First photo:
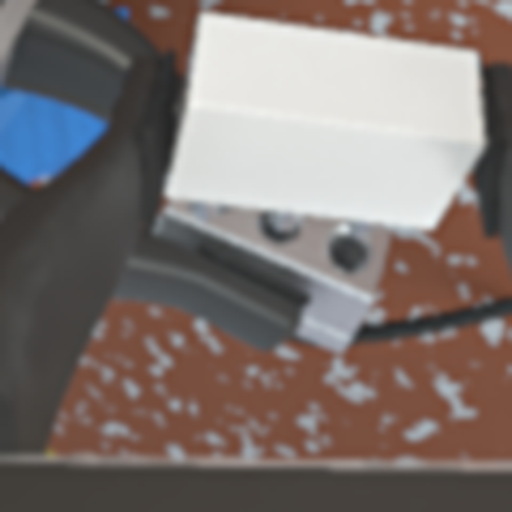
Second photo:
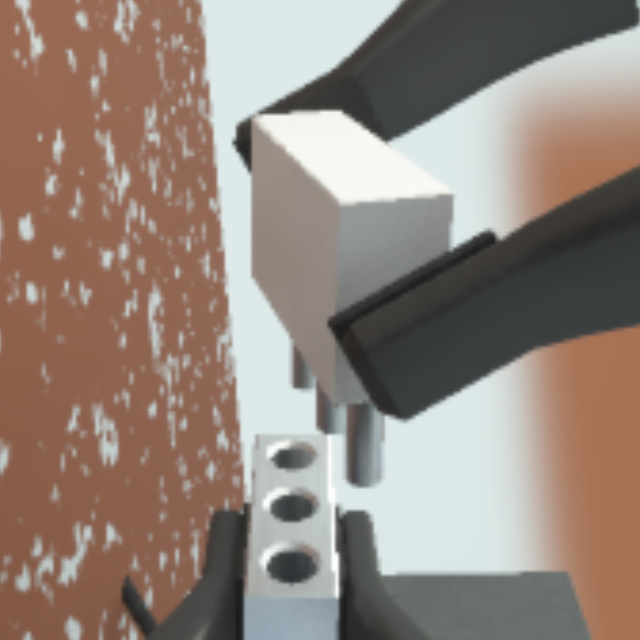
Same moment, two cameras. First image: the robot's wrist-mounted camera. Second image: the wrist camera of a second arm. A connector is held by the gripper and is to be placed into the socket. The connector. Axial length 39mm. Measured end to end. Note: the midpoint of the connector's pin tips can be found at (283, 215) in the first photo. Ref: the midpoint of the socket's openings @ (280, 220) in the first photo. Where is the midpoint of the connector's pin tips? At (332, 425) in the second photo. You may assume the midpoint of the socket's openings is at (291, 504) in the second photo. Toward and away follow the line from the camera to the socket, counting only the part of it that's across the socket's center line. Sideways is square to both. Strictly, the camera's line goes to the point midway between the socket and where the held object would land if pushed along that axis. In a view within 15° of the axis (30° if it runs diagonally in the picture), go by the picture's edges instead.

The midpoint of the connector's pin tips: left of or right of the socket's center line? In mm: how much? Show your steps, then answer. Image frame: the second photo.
Leading end at (332, 425), socket at (291, 504)
Gap along the axis ≈ 13.2 mm
Pushed straight in, it lands at (330, 504)
Its miss has a component of 38.7 px right
Scale that way ≈ 7.03 px/mm
Offset = 38.7 / 7.03 = 5.5 mm
So: right, 5.5 mm
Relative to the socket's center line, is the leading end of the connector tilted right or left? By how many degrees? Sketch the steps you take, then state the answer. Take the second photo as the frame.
Leading end at (332, 425)
30 mm back along its center line: (337, 220)
If it were straight, that would be at (337, 220)
The difference has a component of 0.0 px right
At about 7.98 px/mm, that's 0.0 / 7.98 = 0.0 mm
Its back end leans asin(0.0 / 30) = 0° that way
So: 0 degrees
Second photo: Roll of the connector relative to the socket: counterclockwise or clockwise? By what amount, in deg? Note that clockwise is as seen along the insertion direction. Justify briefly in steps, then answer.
Across its leading end, its midline runs from (317, 427) to (347, 423)
Matched to the socket, that would run from (316, 425) to (348, 425)
So it's rolled about 17° counterclockwise
So: counterclockwise, 17 degrees
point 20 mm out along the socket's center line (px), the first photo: (304, 161)
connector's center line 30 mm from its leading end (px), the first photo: (325, 113)
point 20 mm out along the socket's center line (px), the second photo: (292, 381)
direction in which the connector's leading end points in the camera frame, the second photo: [-0.01, 0.93, 0.37]
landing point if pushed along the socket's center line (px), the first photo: (268, 252)
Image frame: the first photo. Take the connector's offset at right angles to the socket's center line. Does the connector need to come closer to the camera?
No.
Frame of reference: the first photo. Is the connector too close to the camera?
Yes.
